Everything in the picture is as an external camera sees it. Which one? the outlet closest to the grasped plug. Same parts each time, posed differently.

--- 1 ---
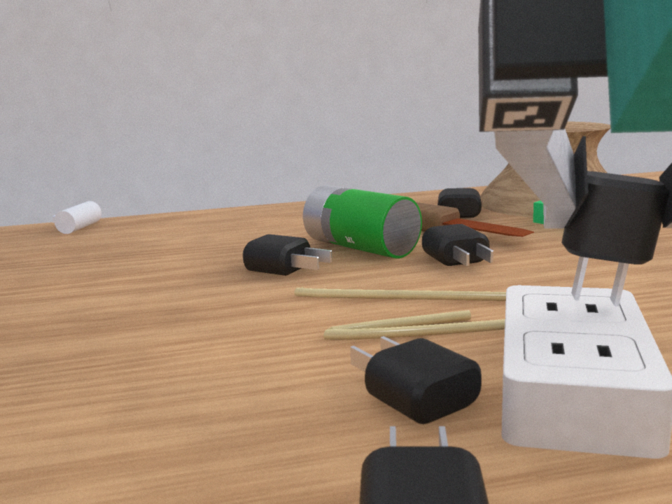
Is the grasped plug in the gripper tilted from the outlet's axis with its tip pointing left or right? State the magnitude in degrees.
left, 9°
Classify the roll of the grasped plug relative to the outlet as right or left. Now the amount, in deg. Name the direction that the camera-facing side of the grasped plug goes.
right, 5°
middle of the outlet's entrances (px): (571, 307)
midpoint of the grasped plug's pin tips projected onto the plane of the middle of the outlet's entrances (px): (593, 308)
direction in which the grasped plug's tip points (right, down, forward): [-0.11, 0.95, 0.30]

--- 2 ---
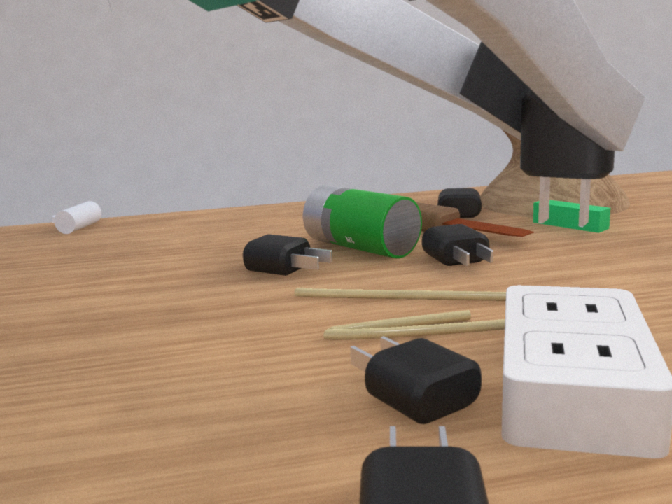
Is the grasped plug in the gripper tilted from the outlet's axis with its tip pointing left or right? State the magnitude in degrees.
0°
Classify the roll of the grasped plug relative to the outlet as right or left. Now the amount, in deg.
left, 18°
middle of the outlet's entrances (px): (571, 307)
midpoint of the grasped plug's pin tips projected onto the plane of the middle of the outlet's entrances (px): (559, 309)
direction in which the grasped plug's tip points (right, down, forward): [0.04, 0.96, 0.27]

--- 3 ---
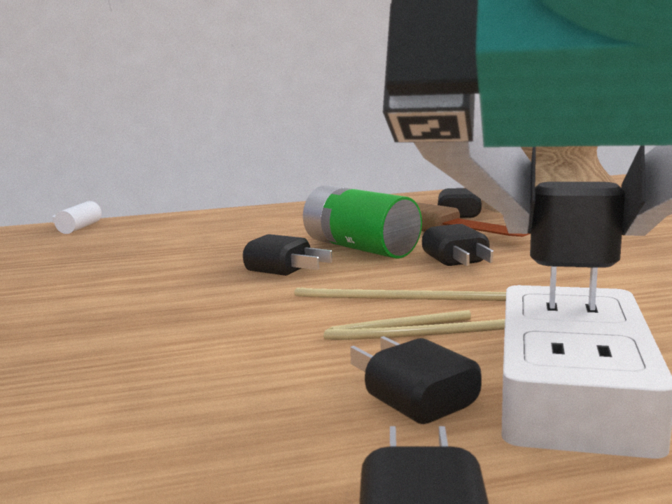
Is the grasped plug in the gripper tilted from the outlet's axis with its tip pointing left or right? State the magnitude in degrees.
0°
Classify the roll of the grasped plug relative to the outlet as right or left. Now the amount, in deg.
0°
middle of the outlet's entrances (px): (571, 307)
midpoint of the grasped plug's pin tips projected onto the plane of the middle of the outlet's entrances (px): (571, 307)
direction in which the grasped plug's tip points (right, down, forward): [0.04, 0.96, 0.27]

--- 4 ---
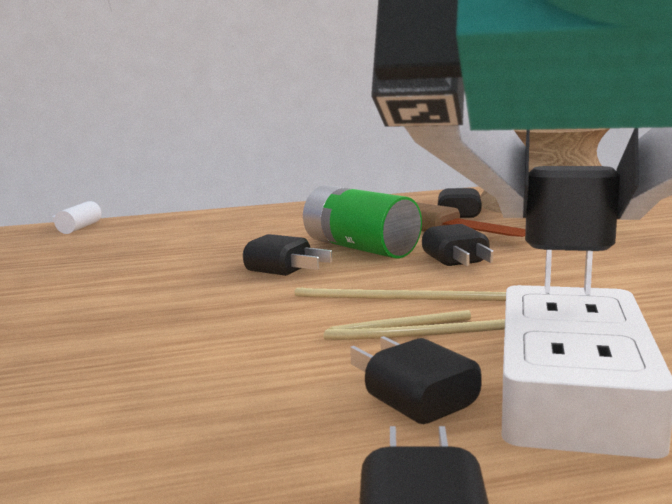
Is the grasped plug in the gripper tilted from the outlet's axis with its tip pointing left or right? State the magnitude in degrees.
0°
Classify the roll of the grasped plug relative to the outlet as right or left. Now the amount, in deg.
0°
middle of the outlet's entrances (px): (571, 307)
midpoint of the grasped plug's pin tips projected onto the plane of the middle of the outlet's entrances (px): (566, 307)
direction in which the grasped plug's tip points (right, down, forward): [0.03, 0.97, 0.24]

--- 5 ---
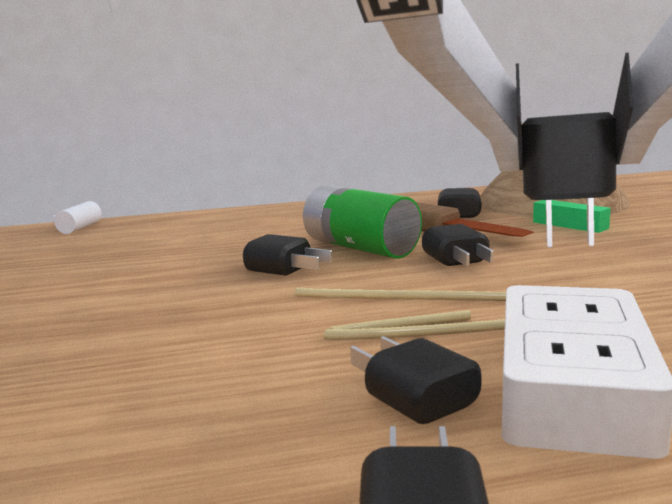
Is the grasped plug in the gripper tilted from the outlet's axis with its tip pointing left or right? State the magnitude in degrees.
right, 4°
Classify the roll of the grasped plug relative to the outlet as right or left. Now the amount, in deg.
left, 1°
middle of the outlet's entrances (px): (571, 307)
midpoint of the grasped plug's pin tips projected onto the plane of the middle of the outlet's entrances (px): (566, 309)
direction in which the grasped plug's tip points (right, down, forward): [0.08, 0.98, 0.18]

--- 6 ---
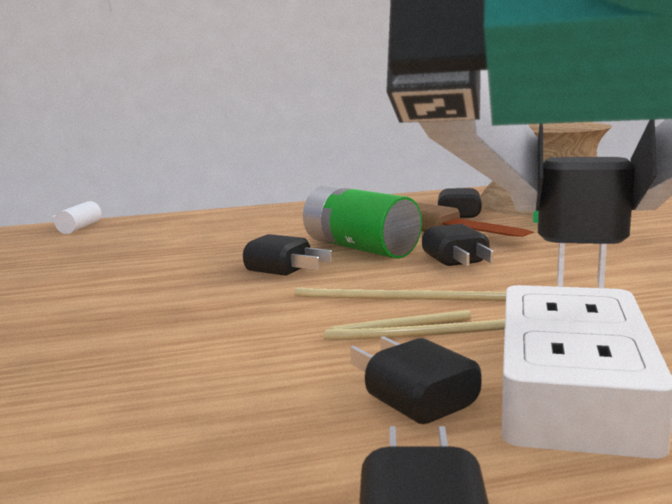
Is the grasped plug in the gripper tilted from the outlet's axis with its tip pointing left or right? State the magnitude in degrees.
0°
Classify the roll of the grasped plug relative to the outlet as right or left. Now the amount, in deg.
0°
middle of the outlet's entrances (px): (571, 307)
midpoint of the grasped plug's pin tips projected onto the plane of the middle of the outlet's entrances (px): (578, 309)
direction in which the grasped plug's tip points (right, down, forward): [0.04, 0.96, 0.27]

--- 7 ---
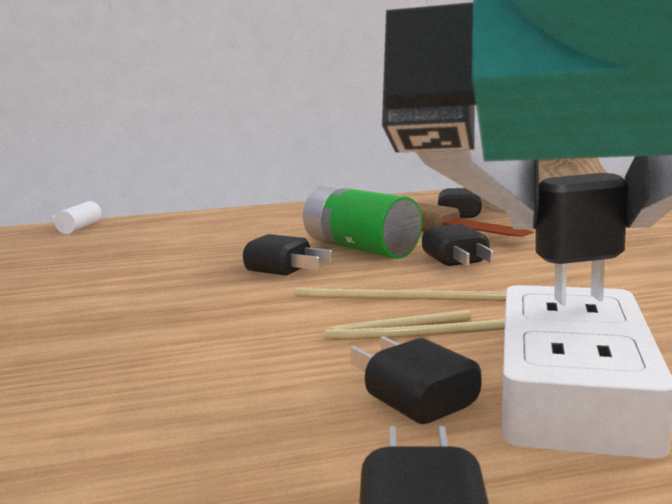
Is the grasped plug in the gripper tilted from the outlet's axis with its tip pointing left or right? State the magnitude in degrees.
right, 1°
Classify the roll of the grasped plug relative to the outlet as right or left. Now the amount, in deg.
right, 19°
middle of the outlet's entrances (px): (571, 307)
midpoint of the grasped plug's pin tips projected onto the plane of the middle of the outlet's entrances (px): (578, 307)
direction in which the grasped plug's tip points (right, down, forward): [0.08, 0.95, 0.29]

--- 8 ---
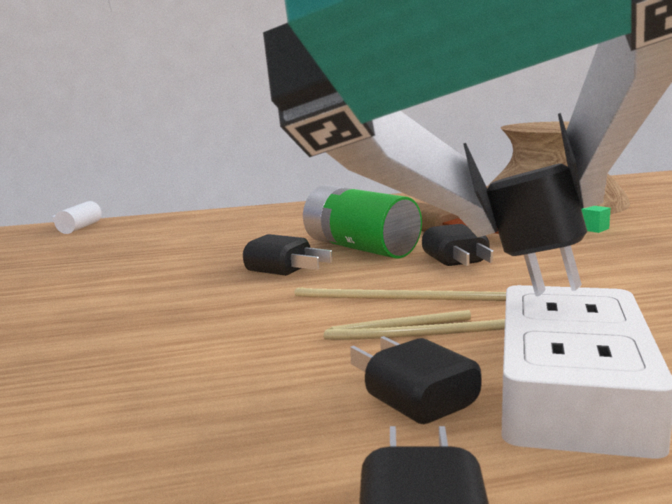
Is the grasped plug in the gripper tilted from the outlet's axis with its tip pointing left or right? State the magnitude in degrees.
right, 17°
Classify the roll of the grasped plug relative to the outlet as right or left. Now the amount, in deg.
left, 21°
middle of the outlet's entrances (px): (571, 307)
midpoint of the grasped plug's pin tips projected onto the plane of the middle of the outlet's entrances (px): (558, 304)
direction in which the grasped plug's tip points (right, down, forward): [0.30, 0.95, 0.10]
